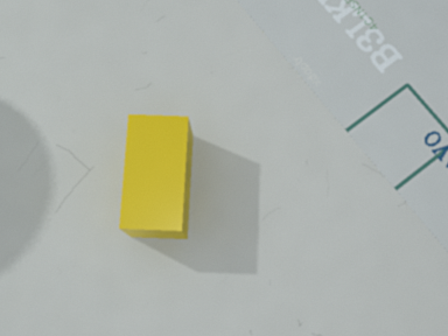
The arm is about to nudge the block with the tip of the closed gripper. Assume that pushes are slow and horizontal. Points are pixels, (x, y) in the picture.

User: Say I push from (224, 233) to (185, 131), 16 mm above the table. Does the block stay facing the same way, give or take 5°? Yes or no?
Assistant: No
